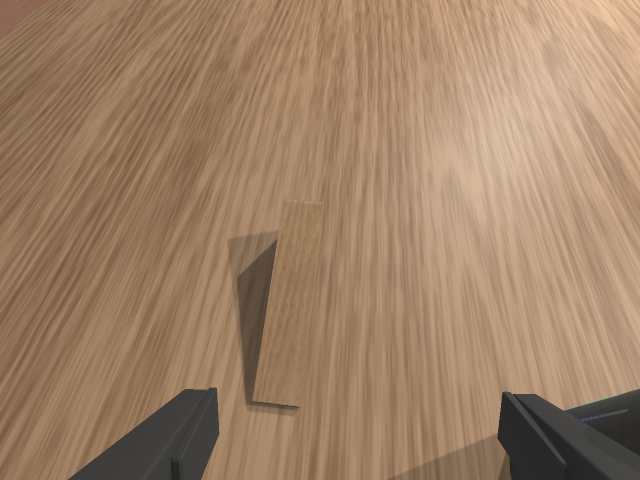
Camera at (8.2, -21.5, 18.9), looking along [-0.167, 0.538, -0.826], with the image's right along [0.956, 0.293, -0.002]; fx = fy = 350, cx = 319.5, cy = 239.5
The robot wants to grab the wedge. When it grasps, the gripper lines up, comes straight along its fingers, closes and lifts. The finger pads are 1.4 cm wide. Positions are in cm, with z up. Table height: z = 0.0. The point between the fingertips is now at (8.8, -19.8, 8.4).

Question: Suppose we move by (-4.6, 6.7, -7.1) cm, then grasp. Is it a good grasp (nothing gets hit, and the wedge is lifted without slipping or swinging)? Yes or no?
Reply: Yes

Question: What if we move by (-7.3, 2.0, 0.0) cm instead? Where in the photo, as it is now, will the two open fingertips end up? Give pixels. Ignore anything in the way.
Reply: (49, 278) and (274, 280)

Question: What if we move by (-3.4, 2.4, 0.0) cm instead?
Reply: (156, 298) and (390, 301)

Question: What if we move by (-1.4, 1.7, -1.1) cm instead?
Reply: (210, 347) and (441, 350)

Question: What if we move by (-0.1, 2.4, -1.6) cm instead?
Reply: (257, 345) and (476, 347)

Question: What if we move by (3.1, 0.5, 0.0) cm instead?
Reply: (333, 429) and (623, 434)

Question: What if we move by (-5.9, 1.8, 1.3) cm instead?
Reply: (54, 275) and (309, 278)

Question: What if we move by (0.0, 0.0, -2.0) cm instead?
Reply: (233, 420) and (472, 423)
